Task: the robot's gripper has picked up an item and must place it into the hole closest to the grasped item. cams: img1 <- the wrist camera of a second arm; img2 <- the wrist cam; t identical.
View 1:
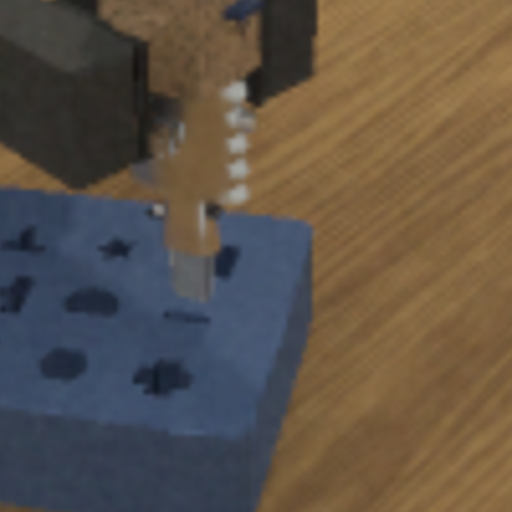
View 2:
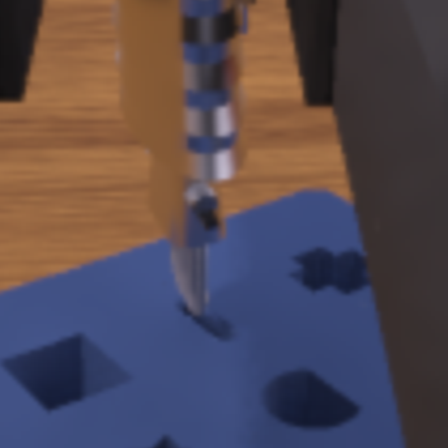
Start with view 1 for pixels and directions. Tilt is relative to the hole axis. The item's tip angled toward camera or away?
toward
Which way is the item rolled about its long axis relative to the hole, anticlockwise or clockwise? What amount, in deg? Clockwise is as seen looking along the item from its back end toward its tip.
17° clockwise
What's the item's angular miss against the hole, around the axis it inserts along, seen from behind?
17 degrees clockwise
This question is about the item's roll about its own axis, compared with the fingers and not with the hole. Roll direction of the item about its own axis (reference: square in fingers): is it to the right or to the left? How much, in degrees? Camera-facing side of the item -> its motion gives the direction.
18° right
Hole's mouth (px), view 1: [187, 316]
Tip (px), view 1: [192, 296]
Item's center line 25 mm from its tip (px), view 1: [186, 161]
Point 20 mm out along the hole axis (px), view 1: [184, 216]
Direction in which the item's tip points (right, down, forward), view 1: [0.08, 0.88, 0.48]
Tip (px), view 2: [190, 298]
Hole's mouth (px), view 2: [207, 318]
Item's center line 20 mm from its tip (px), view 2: [181, 126]
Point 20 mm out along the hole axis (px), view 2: [212, 141]
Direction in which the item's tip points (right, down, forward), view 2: [0.05, 0.91, 0.42]
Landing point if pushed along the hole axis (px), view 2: [190, 322]
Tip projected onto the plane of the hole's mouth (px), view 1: [192, 310]
